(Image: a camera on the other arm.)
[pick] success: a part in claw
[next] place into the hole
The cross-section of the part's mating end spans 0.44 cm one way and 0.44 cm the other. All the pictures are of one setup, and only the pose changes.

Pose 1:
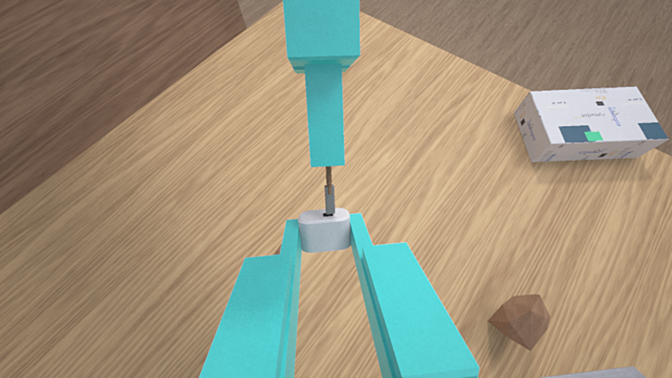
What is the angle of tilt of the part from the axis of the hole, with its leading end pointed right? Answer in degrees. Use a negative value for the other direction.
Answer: -1.7
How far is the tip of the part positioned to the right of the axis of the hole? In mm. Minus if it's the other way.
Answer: 1.2
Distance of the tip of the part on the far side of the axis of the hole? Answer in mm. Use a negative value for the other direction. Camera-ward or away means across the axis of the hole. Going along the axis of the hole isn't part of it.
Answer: -2.5

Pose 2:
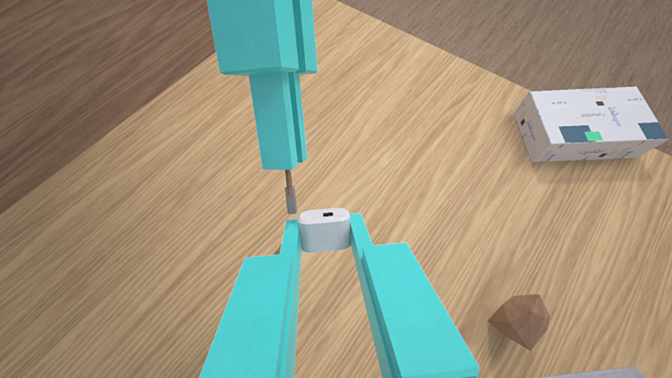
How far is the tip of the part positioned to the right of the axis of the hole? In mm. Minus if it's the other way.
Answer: -16.7
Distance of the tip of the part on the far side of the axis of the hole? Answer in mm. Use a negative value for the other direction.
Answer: 4.7

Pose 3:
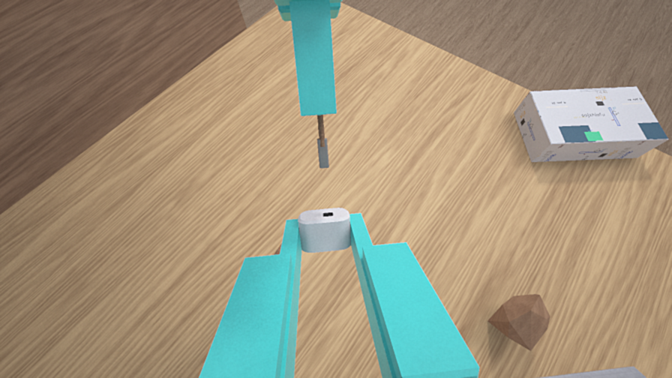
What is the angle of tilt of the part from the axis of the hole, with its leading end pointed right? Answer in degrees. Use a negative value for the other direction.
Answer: 0.0
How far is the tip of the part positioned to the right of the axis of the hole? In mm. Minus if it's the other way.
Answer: 0.0
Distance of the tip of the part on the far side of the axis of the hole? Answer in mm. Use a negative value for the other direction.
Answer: 0.0

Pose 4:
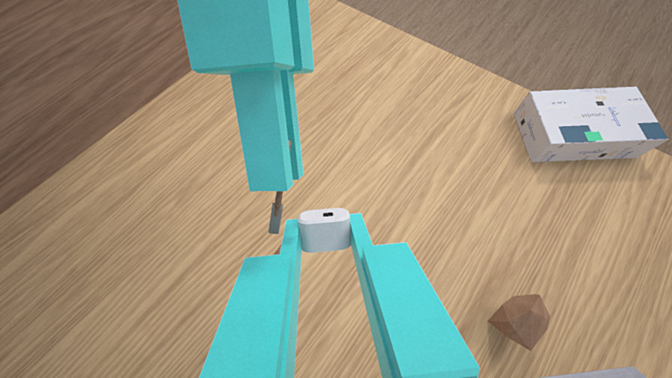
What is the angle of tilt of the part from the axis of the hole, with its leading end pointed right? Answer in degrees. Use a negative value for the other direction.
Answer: -14.7
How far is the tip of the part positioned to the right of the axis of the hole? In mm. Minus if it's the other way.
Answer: -24.8
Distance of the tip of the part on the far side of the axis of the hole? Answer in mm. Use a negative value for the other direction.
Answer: -12.6

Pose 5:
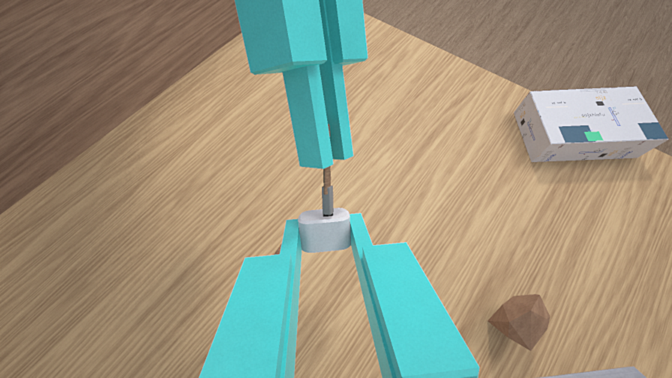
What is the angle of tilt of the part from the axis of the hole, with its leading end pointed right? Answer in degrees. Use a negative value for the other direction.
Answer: -2.8
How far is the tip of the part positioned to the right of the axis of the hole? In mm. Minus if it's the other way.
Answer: 0.1
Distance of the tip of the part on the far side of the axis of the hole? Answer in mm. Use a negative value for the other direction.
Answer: -3.3

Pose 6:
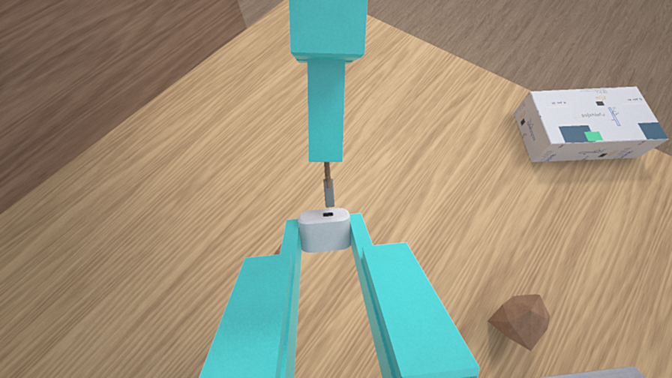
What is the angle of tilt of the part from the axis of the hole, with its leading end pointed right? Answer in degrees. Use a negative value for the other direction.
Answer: 0.0
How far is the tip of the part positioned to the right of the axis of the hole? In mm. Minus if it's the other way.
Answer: 1.2
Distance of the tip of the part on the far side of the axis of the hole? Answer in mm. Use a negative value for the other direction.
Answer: -0.2

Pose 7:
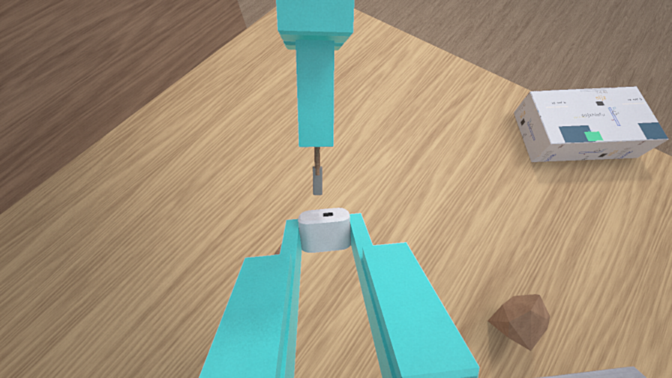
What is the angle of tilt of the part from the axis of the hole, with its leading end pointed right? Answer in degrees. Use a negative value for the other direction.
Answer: -4.3
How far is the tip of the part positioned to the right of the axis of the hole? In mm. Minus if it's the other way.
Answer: -4.0

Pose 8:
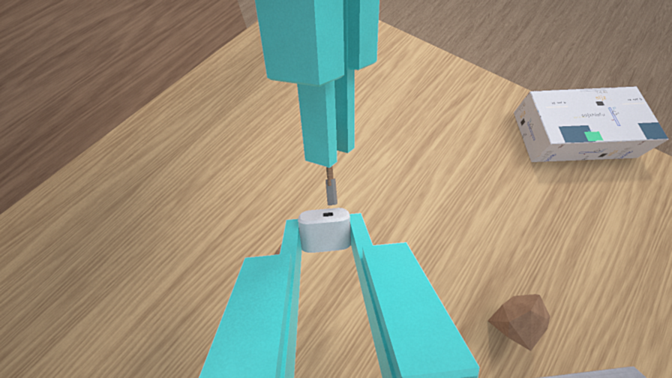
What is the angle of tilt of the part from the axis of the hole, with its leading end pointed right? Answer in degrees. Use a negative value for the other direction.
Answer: 0.5
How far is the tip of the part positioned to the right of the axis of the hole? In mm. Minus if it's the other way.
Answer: 2.6
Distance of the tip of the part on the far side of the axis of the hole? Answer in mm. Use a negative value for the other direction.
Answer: 7.1
